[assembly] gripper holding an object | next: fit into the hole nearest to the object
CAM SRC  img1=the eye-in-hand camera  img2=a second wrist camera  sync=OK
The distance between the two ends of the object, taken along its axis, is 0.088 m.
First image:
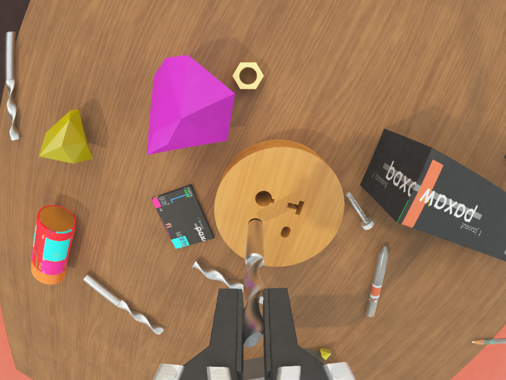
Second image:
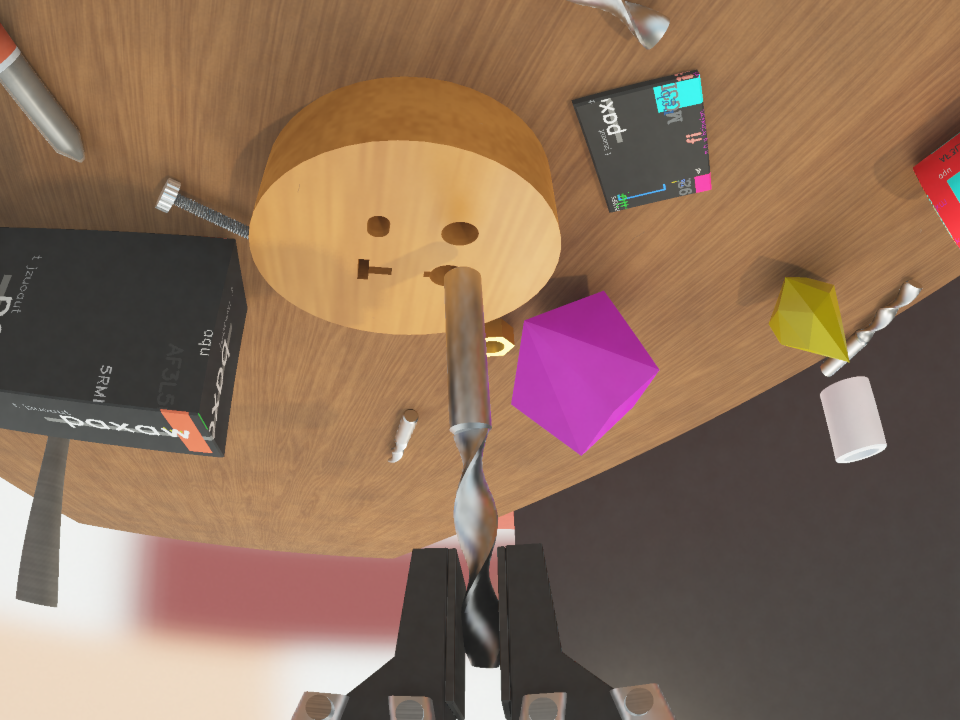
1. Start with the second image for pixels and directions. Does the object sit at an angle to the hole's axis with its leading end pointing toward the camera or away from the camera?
toward

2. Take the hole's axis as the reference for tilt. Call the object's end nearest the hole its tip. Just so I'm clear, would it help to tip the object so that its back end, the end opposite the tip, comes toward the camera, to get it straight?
Yes
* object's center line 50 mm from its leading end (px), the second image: [473, 481]
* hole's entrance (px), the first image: [255, 224]

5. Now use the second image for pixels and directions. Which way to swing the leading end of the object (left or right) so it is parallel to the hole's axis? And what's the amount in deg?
right, 1 deg
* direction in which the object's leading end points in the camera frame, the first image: [0.02, -0.32, 0.95]
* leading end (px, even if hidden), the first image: [255, 226]
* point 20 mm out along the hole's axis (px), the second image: [461, 302]
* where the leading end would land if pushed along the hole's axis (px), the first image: [255, 218]
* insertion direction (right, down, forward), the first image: [0.00, -0.35, 0.94]
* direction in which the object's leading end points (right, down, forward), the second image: [-0.06, -0.91, 0.41]
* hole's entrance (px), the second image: [460, 234]
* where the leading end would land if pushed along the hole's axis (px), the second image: [461, 244]
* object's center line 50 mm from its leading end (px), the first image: [254, 275]
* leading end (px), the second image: [462, 274]

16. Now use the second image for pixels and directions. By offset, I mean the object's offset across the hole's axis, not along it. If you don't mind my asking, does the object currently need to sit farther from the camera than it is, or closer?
closer

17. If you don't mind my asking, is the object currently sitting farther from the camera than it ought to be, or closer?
farther
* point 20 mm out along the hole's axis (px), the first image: [255, 241]
